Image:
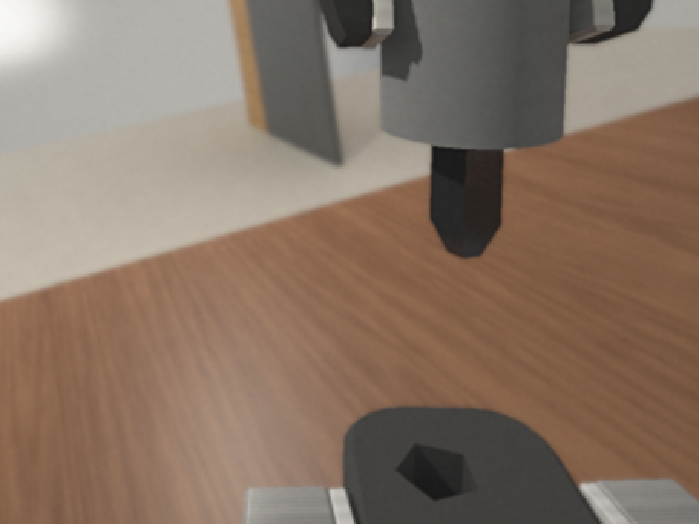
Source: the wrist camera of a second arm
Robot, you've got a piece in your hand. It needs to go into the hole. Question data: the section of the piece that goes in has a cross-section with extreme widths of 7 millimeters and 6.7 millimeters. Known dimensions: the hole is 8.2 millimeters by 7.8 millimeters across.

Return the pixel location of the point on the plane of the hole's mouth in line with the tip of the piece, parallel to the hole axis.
(457, 449)
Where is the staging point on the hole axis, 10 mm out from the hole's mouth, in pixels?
(439, 381)
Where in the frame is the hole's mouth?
(436, 471)
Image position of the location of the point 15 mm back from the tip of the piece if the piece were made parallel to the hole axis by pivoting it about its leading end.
(468, 111)
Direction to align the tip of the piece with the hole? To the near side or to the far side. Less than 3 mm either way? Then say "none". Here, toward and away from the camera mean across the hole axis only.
Near side
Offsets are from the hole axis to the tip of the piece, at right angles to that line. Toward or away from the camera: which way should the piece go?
Toward the camera
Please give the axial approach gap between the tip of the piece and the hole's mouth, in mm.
22.5
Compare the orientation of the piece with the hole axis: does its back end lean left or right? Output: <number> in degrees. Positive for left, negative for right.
0
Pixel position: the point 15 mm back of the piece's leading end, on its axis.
(468, 111)
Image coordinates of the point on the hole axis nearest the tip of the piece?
(442, 265)
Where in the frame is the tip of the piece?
(463, 252)
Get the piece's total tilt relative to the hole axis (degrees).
1
